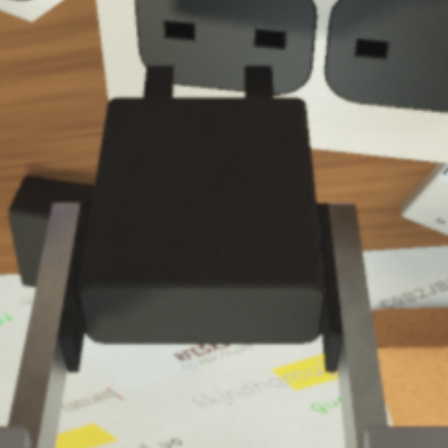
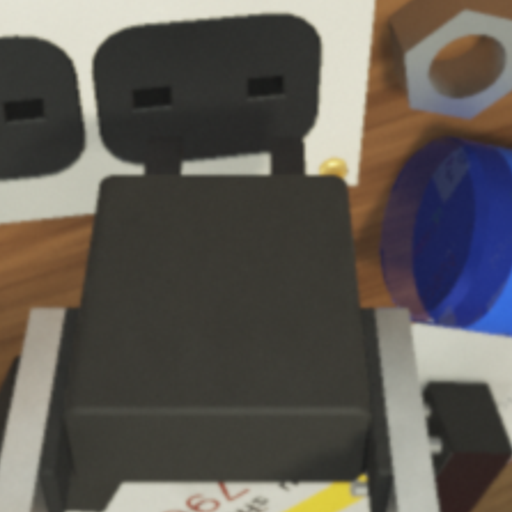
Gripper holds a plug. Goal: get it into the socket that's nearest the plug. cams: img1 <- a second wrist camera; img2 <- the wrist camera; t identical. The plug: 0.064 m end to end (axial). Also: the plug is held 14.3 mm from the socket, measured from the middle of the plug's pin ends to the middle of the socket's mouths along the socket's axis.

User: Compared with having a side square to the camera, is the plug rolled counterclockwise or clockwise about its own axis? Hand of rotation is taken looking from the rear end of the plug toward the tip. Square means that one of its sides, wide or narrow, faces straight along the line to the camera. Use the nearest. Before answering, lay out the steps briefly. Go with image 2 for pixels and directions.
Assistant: Across its tip, its midline runs from (148, 143) to (303, 143)
Square to the camera, that would run from (148, 140) to (303, 145)
So it's rolled about 2° counterclockwise
Final answer: Counterclockwise

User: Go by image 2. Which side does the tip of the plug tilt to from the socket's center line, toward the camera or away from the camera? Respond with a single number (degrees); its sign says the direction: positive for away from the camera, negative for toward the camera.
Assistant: 2

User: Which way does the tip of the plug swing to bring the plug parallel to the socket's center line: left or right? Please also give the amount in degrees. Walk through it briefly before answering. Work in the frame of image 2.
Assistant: Tip at (226, 143)
50 mm back along its center line: (220, 365)
If it were straight, that would be at (273, 366)
The difference has a component of 51.7 px left
At about 6.84 px/mm, that's 51.7 / 6.84 = 7.6 mm
Its rear end leans asin(7.6 / 50) = 9° that way, so its tip points right
Final answer: Left, 9°

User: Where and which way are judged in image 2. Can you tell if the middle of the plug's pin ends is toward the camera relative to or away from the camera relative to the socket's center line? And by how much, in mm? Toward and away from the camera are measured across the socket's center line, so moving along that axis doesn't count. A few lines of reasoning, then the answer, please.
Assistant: Image 2: tip at (226, 143), socket at (209, 93)
Image 1: tip at (209, 71), socket at (224, 35)
Let g be the gap along the axis, d the offset away from image 2's camera, and s the offset to the right in image 2
s ≈ 1.2 mm
In image 2 it looks 9.4 mm out along the axis: 0.63 g + 0.77 d = 9.4
In image 1 it looks 8.7 mm out along the axis: 0.61 g - 0.74 d + 0.27 s = 8.7
Solving: g = 14.3 mm, d = 0.5 mm
Final answer: Away, 0.5 mm
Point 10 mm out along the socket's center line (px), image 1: (217, 60)
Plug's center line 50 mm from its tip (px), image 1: (204, 249)
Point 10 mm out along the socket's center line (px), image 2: (216, 127)
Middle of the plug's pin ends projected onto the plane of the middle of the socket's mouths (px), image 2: (215, 94)
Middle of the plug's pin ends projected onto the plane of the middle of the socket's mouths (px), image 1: (219, 33)

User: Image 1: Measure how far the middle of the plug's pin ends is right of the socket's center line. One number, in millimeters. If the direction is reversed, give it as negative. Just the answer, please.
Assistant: -1.2

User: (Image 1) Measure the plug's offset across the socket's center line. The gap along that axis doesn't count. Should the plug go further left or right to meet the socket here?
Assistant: right
